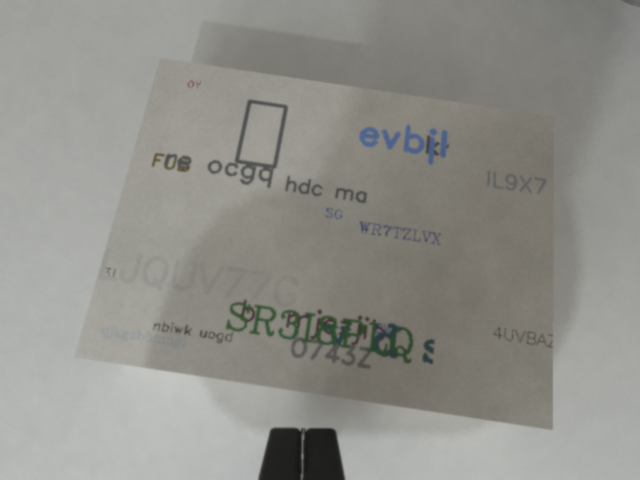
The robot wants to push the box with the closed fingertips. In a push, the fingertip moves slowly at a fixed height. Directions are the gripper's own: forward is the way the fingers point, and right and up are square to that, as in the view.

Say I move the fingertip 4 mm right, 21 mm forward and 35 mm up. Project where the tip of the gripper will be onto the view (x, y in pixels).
[317, 322]

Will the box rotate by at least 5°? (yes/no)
no
